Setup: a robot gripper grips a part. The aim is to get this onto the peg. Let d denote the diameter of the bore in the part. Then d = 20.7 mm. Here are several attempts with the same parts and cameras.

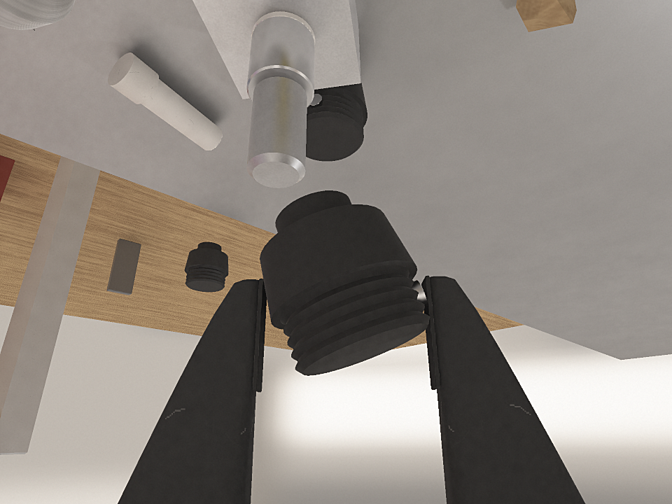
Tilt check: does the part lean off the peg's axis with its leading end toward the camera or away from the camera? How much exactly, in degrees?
away, 2.2°
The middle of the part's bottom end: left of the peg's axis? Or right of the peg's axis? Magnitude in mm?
right, 12 mm
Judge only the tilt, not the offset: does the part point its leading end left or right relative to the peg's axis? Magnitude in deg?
left, 19.1°
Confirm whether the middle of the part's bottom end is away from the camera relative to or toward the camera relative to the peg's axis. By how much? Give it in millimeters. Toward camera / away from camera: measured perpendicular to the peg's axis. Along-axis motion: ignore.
toward, 8 mm
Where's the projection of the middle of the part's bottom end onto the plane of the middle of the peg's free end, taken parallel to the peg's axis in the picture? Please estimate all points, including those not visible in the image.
(313, 163)
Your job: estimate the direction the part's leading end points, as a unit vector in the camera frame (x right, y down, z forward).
[-0.34, -0.86, 0.38]

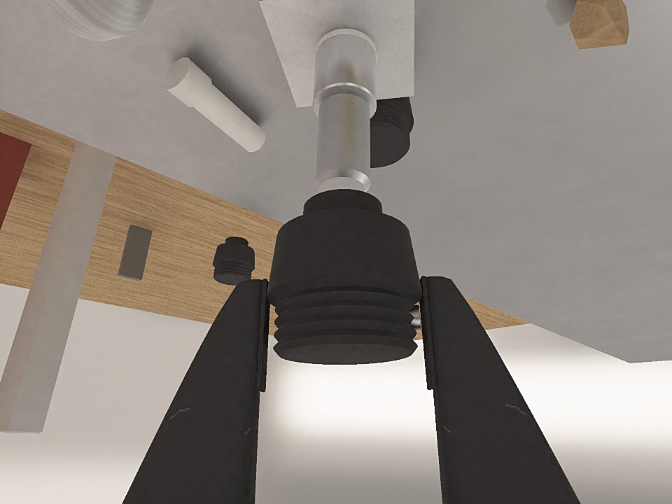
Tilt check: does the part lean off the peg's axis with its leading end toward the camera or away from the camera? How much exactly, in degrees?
0.0°
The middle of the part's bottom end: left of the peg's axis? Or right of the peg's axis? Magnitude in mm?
0 mm
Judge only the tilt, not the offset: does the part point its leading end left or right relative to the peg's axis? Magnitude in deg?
left, 2.1°
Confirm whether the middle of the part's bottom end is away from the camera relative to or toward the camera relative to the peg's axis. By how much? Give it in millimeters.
toward, 15 mm
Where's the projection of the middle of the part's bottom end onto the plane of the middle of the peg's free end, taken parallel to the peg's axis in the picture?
(343, 163)
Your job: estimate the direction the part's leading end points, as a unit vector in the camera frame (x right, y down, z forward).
[-0.01, -0.92, 0.38]

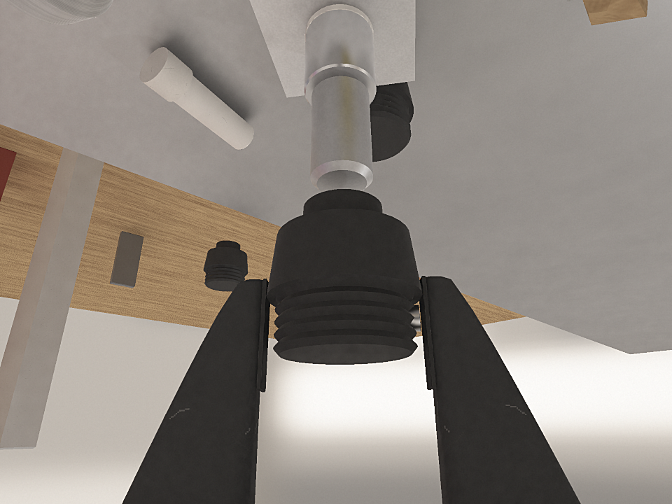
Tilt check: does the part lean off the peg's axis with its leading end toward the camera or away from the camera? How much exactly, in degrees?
toward, 0.1°
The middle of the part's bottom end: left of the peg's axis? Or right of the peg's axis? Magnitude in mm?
0 mm
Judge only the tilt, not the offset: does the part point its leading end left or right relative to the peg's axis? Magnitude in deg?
0.0°
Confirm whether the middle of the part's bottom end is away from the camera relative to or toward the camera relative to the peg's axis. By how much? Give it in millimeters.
0 mm
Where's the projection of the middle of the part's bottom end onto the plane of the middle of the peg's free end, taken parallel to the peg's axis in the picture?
(342, 184)
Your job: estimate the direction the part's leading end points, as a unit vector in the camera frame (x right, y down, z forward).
[-0.01, -0.92, 0.38]

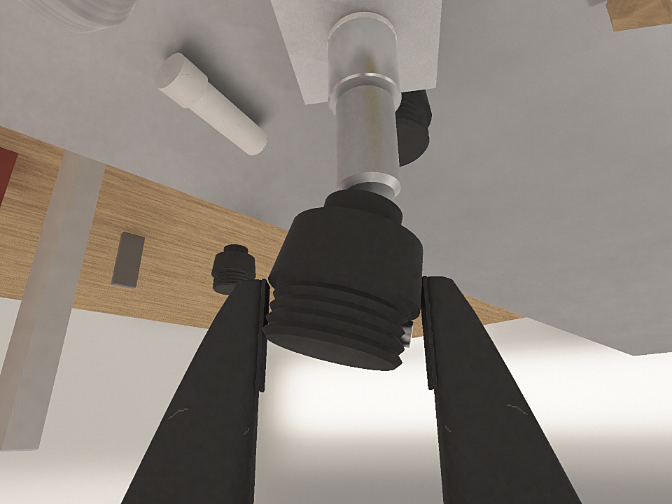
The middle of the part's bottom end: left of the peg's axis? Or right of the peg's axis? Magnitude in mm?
left, 2 mm
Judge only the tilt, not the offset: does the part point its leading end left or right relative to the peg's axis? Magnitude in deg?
right, 13.8°
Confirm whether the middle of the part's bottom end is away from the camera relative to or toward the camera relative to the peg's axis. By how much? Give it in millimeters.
0 mm
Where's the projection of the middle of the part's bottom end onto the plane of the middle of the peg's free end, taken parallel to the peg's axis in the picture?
(363, 196)
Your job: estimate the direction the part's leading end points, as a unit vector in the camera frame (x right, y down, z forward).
[0.23, -0.90, 0.36]
